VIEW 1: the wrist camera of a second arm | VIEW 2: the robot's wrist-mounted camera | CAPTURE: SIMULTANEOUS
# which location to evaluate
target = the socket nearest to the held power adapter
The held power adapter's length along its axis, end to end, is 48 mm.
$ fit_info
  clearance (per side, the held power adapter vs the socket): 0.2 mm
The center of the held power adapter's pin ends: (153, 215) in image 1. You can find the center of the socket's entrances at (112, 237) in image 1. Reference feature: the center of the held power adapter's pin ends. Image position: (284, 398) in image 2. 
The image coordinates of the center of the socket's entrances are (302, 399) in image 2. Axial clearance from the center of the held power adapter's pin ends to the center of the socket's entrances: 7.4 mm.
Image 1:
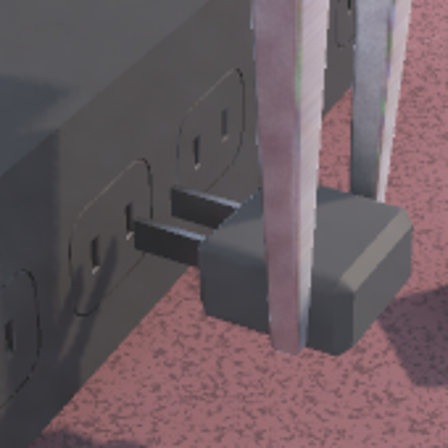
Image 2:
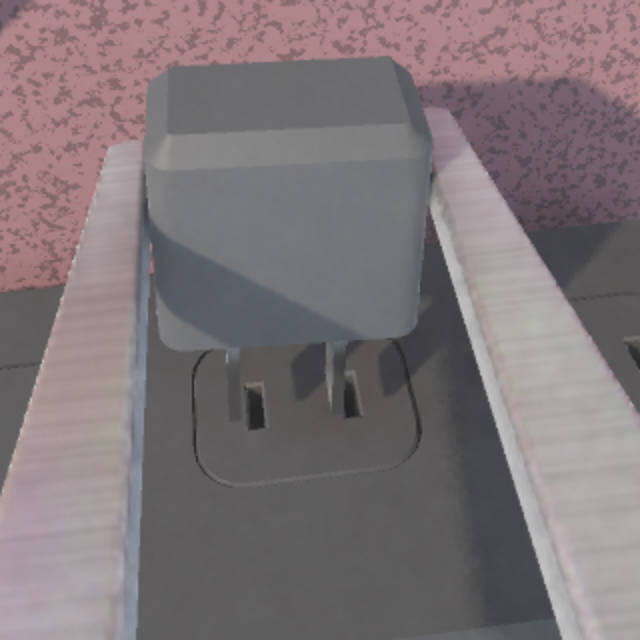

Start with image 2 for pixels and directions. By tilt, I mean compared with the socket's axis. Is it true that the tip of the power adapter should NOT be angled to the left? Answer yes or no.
yes
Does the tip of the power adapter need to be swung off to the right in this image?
Yes.
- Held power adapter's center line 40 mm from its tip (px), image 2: (284, 150)
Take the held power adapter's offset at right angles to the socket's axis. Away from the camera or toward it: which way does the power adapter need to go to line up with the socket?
away
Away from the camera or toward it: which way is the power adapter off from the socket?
toward
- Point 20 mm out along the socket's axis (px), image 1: (208, 264)
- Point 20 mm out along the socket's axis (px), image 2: (294, 291)
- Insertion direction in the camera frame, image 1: [-0.93, -0.24, 0.26]
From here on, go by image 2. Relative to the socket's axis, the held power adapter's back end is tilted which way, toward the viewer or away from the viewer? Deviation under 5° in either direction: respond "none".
none
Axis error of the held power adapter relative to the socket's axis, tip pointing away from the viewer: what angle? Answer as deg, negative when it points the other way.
1.3
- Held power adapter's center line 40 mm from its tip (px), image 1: (345, 273)
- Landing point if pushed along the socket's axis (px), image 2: (287, 436)
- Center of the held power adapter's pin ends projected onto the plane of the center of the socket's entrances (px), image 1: (118, 206)
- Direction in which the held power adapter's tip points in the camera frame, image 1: [-0.91, -0.25, 0.32]
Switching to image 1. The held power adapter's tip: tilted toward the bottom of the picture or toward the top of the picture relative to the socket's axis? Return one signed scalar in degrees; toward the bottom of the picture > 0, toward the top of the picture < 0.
-1.1
